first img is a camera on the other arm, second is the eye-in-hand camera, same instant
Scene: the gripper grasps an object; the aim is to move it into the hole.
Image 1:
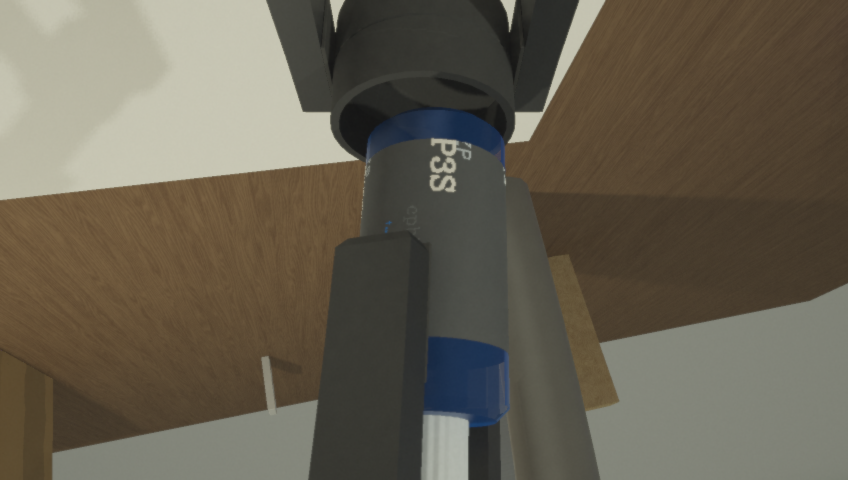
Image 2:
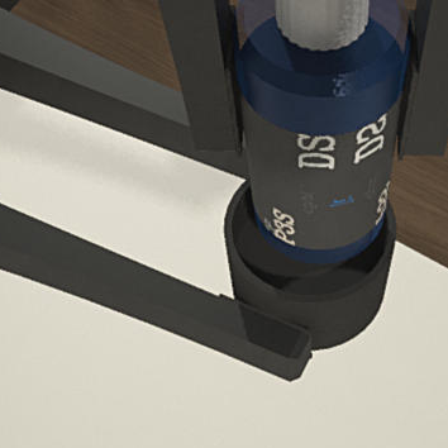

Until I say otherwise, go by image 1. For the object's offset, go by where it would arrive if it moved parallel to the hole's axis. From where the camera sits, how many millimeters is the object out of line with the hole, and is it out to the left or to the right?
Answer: 2.6 mm, to the right
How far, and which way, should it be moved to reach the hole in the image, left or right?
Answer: 2.6 mm left
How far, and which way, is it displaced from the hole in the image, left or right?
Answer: 2.6 mm right
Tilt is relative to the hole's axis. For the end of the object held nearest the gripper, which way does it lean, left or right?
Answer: left
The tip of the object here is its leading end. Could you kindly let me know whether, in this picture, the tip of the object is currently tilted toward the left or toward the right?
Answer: The tip is tilted toward the right.
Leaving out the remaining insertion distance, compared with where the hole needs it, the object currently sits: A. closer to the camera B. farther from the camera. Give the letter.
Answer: B
